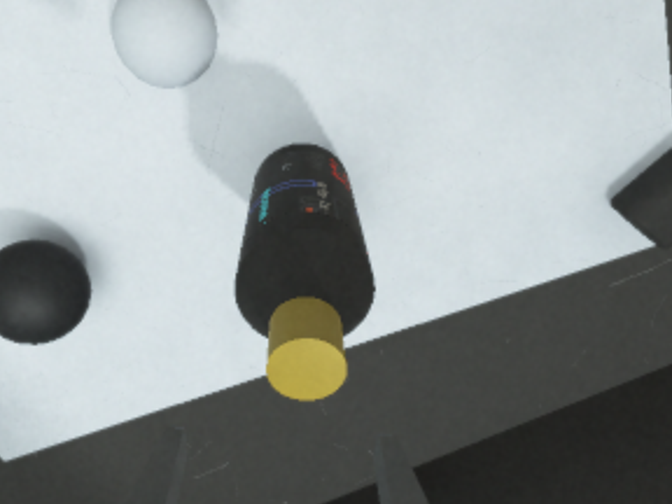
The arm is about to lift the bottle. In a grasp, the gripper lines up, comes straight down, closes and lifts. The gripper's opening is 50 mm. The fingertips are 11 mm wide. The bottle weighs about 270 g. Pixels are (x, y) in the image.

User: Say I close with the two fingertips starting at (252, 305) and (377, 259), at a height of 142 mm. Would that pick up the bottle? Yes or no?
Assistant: No
